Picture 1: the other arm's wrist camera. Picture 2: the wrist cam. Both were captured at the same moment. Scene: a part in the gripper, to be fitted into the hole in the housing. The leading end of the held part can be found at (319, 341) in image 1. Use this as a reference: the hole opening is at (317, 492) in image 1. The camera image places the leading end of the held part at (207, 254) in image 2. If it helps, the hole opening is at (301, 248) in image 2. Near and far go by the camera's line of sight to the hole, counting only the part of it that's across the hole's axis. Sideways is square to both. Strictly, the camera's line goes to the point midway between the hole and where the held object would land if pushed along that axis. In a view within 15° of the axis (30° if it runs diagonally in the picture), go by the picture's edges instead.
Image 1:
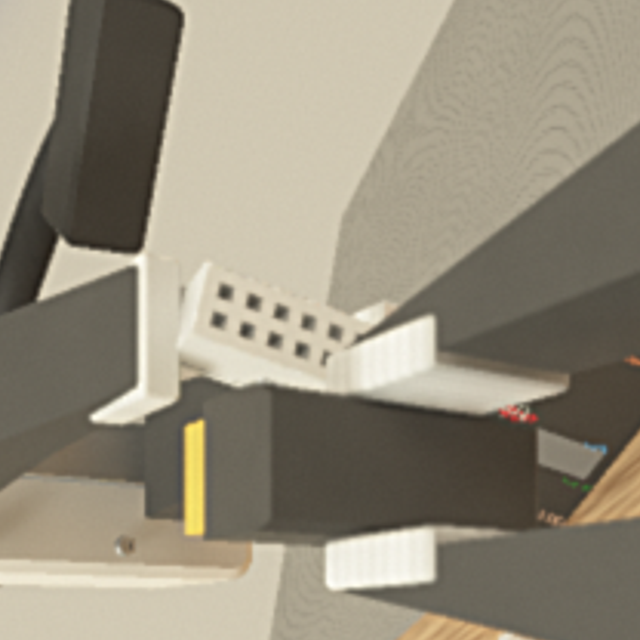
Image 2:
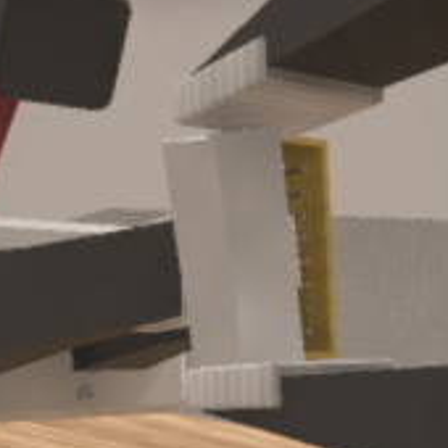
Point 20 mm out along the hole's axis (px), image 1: (252, 506)
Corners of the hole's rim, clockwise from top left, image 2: (270, 139), (322, 146), (331, 352), (280, 352)
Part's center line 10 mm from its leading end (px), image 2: (241, 258)
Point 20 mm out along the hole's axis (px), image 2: (376, 230)
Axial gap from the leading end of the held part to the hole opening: 3.9 mm
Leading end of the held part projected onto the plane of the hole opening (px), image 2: (194, 257)
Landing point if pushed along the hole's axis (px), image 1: (333, 335)

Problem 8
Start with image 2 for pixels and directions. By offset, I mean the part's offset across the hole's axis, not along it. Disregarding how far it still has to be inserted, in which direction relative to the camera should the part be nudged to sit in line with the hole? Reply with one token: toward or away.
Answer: away

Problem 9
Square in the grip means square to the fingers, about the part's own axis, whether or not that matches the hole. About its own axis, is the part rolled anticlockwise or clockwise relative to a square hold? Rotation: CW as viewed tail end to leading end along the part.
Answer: Anticlockwise

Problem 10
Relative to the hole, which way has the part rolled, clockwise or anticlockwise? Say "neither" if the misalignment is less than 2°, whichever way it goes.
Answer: Anticlockwise

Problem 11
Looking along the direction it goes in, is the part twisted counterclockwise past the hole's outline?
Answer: Yes.

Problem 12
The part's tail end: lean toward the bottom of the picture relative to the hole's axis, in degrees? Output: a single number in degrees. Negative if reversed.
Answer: +11
